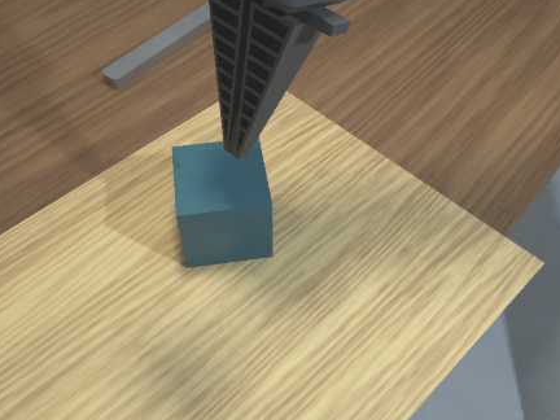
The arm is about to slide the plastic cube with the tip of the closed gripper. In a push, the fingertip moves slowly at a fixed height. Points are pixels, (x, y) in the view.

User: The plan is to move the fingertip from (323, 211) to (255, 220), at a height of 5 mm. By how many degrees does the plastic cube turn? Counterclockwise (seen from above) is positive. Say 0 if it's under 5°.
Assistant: 0
